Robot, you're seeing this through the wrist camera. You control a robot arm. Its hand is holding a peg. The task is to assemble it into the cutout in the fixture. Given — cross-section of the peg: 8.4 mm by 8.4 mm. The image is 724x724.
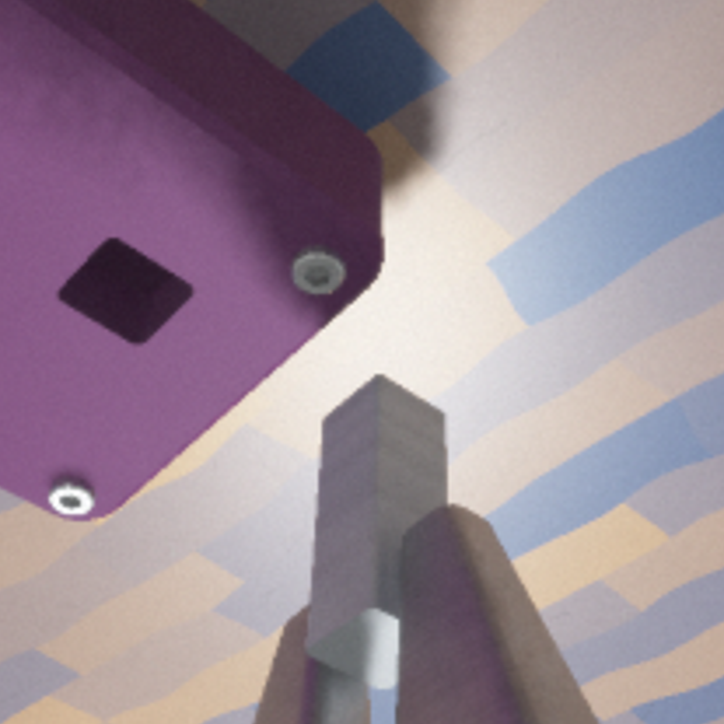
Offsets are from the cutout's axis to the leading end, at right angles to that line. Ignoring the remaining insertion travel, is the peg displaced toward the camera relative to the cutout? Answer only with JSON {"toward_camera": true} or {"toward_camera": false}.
{"toward_camera": false}
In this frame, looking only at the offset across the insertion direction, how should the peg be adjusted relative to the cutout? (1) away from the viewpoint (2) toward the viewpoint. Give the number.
2
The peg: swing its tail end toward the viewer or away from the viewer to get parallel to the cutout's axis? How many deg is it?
Toward, 2 deg
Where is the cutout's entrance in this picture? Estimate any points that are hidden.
(125, 293)
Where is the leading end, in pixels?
(384, 418)
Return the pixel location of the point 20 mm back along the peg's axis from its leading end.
(379, 598)
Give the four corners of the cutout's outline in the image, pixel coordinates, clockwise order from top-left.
(110, 233), (199, 289), (139, 348), (52, 296)
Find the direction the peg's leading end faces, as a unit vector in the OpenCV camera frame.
[0.02, -0.71, 0.70]
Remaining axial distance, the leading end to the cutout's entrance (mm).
4.0 mm
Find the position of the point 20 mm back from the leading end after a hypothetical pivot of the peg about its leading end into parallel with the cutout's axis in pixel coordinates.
(385, 594)
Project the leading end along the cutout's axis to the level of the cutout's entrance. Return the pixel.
(383, 387)
